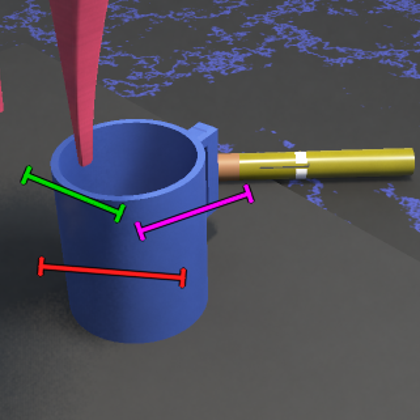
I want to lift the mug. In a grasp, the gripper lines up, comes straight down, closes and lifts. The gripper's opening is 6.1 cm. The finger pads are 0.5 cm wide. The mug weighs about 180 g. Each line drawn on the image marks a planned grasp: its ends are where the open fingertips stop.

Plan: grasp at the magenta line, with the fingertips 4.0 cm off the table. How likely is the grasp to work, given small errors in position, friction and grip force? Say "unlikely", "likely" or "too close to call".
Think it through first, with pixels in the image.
Open fingertips: (140, 231) and (248, 193)
Way in: clear.
The fingers overlap it by 4.2 cm from their tips.
Width at the pads: 0.3 cm
Once gripped, the pads press on it head-on.
Weight: about 180 g
Center of mass: (142, 232), 2.8 cm horizontally from the middle of where it's gripped
The pads can hold that.
Answer: likely
